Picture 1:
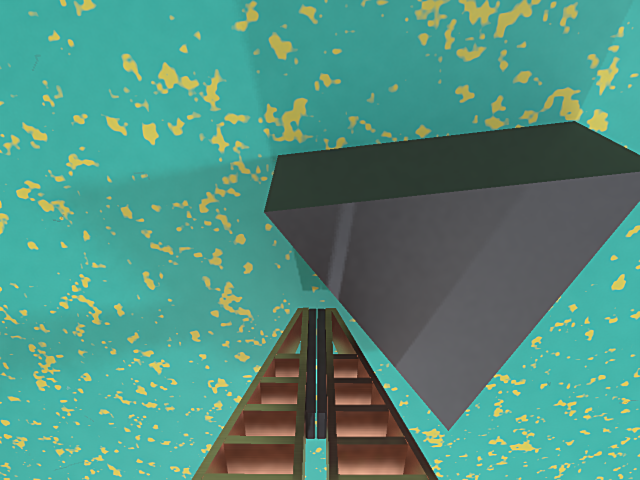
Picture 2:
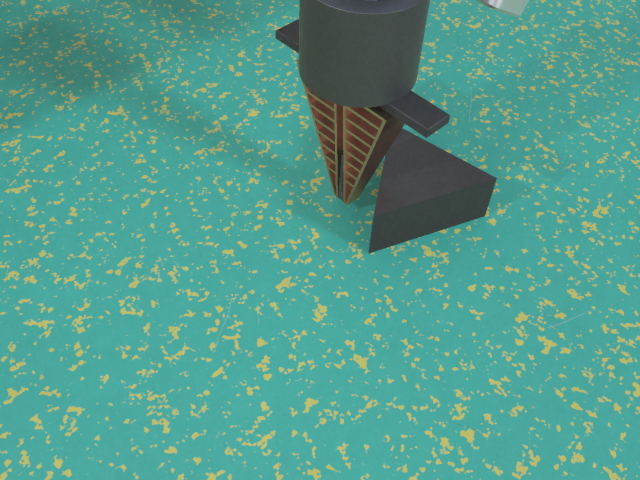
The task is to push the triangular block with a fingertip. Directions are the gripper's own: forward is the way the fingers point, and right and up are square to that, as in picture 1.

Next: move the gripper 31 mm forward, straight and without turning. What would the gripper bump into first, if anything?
The table

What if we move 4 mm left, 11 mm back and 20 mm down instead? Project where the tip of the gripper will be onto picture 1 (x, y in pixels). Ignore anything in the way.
[303, 392]
